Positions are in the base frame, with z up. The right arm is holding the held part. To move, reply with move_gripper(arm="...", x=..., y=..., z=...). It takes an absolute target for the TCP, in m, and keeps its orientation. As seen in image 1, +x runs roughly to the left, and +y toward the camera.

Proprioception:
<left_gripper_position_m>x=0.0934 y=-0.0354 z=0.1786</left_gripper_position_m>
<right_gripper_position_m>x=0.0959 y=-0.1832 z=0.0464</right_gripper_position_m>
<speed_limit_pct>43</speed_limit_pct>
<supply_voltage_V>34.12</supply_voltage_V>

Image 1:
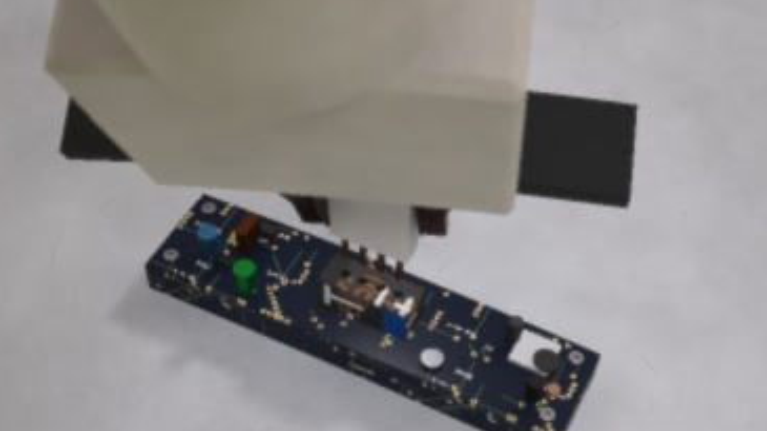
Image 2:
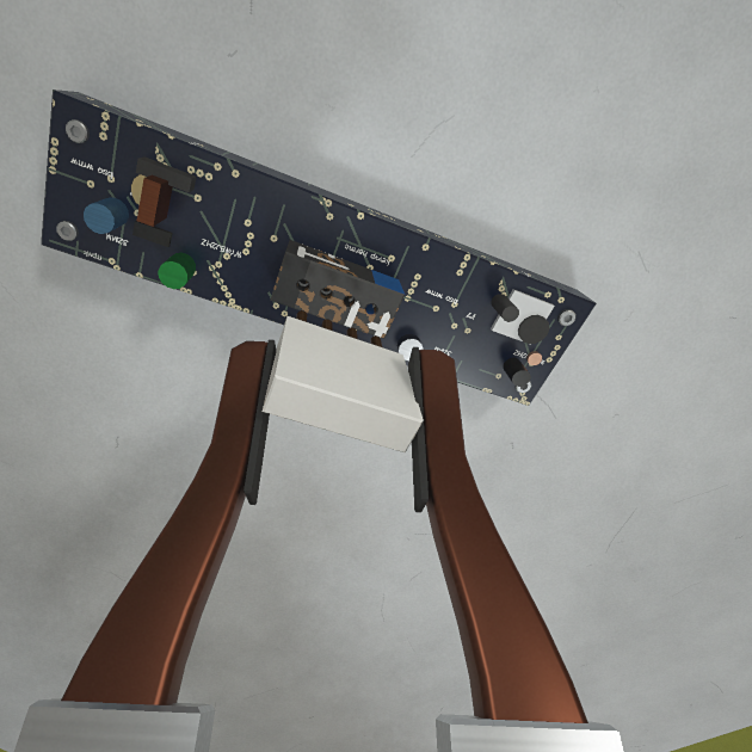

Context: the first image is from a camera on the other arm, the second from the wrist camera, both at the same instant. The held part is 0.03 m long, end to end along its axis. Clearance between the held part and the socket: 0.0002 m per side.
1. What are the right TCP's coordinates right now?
x=0.0959 y=-0.1832 z=0.0464

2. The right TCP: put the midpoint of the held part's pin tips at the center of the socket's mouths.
move_gripper(arm="right", x=0.0960, y=-0.1857, z=0.0364)

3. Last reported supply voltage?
34.12 V
